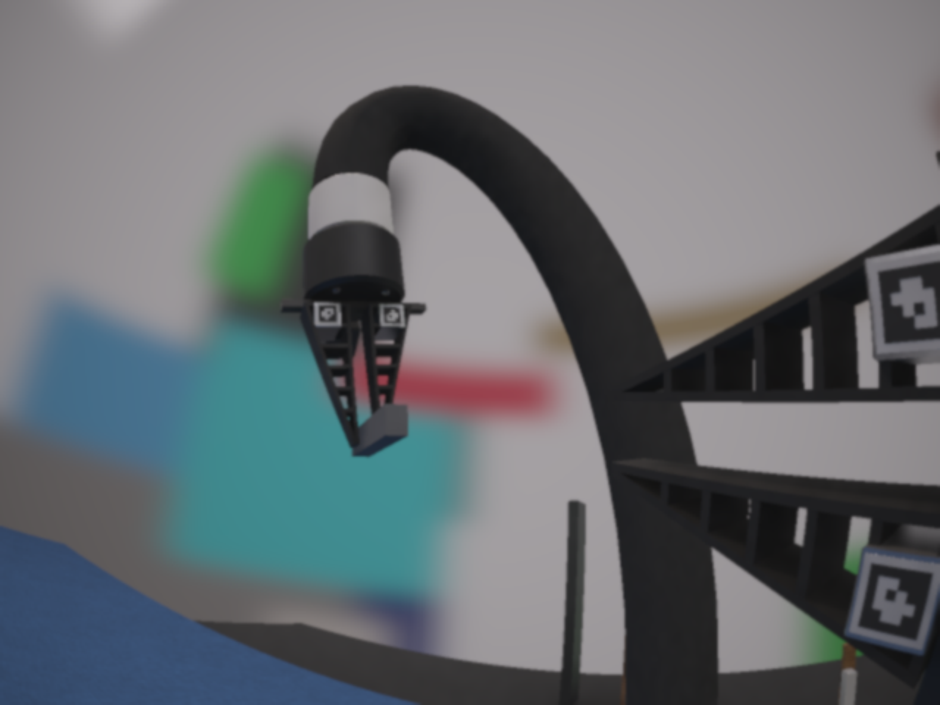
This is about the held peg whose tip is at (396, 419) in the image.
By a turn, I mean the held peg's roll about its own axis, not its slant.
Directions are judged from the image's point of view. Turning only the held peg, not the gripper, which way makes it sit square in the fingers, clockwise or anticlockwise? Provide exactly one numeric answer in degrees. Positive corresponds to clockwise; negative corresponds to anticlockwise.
-6
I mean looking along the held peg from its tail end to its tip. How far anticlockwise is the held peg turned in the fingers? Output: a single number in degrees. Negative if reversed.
6
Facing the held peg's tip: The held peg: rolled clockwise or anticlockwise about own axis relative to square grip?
clockwise
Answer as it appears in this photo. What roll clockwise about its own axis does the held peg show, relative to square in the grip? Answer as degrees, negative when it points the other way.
6
